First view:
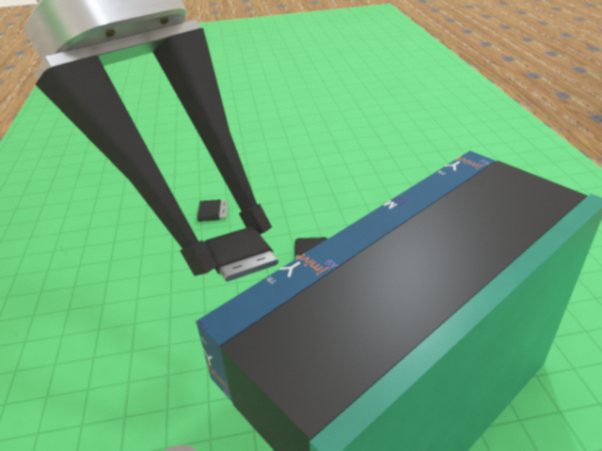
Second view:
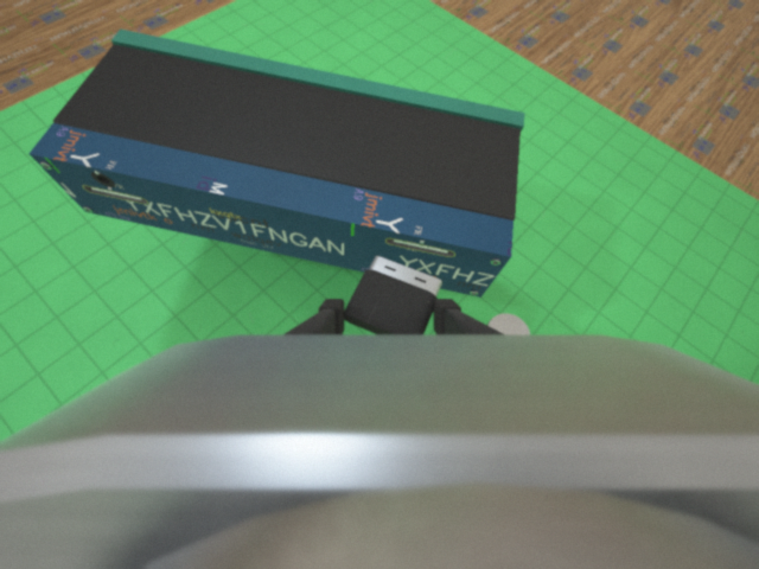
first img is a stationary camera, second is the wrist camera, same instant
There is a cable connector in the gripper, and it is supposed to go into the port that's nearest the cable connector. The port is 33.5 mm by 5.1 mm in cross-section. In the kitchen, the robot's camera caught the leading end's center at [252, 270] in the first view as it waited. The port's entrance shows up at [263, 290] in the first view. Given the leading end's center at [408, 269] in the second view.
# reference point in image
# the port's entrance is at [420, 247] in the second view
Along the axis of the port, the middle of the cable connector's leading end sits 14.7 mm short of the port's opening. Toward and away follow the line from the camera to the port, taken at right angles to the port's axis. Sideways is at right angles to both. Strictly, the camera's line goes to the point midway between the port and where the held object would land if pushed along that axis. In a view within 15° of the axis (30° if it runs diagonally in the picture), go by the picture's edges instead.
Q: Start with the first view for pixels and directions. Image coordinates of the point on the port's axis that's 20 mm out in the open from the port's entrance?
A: [241, 272]

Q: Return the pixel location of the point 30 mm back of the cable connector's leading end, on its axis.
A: [231, 241]

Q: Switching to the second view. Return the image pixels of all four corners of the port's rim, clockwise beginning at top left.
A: [387, 237], [454, 252], [452, 257], [386, 243]

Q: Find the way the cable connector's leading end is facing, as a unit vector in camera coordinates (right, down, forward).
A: [0.40, -0.81, 0.43]

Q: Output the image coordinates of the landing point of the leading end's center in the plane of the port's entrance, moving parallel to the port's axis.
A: [413, 243]

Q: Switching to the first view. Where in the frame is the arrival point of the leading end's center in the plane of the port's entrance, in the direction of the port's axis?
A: [269, 283]

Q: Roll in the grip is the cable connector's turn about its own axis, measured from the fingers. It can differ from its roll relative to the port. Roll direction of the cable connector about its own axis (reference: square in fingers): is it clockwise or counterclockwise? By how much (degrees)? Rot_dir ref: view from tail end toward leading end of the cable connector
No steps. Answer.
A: 0°

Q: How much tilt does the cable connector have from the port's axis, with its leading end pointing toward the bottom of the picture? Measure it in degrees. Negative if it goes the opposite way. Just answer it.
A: 11

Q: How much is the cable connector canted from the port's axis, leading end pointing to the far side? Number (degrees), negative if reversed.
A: -6

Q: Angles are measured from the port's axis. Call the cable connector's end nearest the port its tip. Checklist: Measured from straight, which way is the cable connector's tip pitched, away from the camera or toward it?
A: The tip is pitched 6° toward the camera.
